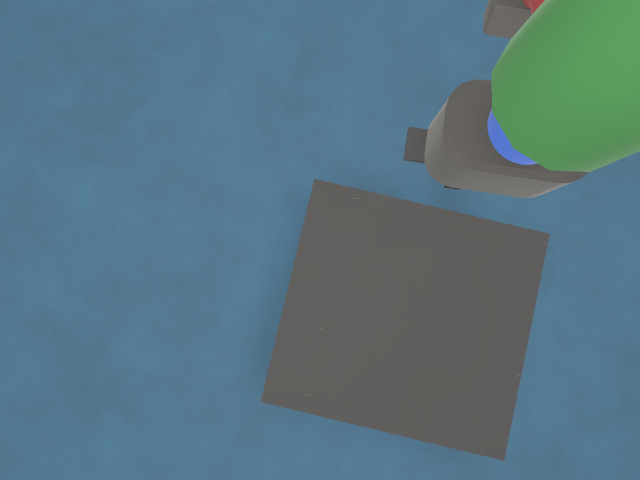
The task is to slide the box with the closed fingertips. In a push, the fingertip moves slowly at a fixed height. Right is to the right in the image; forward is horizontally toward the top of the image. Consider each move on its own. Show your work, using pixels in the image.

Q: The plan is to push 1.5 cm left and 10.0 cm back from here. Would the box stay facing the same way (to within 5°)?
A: Center of mass: (399, 313)
Path: (451, 183) to (436, 298)
Looking along the push, its line passes 3.4 cm left of the center of mass.
Pushing on the left turns it clockwise.
Answer: No

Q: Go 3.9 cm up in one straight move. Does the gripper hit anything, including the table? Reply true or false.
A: Path of the gripper's tip: (451, 183) to (464, 173)
Height above the table: 0.9 cm to 4.8 cm
Nothing is in the way.
Answer: false

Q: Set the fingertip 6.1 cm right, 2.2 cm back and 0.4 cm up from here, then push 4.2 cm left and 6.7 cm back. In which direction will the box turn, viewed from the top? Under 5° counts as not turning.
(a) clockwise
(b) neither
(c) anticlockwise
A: Center of mass: (399, 313)
Path: (523, 207) to (476, 284)
Looking along the push, its line passes 4.7 cm left of the center of mass.
Pushing on the left turns it clockwise.
Answer: a

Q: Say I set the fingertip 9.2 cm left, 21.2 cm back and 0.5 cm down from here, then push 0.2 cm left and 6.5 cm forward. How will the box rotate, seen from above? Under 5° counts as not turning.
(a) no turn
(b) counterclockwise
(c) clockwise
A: Center of mass: (399, 313)
Path: (347, 431) to (345, 353)
Looking along the push, its line passes 4.3 cm left of the center of mass.
Pushing on the left turns it clockwise.
Answer: c

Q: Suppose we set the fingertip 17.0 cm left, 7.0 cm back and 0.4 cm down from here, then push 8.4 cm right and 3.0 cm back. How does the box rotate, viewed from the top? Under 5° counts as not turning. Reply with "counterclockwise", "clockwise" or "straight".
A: Center of mass: (399, 313)
Path: (257, 263) to (353, 297)
The line of the push goes through the center of mass.
That leaves almost no lever to turn it.
Answer: straight

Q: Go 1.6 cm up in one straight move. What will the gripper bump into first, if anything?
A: Path of the gripper's tip: (451, 183) to (456, 179)
Height above the table: 0.9 cm to 2.5 cm
Nothing is in the way.
Answer: Nothing

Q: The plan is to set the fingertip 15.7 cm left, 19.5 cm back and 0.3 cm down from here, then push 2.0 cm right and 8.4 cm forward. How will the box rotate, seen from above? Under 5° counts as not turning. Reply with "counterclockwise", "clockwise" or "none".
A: Center of mass: (399, 313)
Path: (270, 410) to (293, 311)
Looking along the push, its line passes 8.4 cm left of the center of mass.
Pushing on the left turns it clockwise.
Answer: clockwise

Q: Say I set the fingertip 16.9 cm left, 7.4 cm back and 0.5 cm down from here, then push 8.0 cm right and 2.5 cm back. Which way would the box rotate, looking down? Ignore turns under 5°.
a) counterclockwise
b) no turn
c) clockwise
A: Center of mass: (399, 313)
Path: (257, 267) to (349, 296)
Looking along the push, its line passes 0.1 cm left of the center of mass.
That leaves almost no lever to turn it.
Answer: b
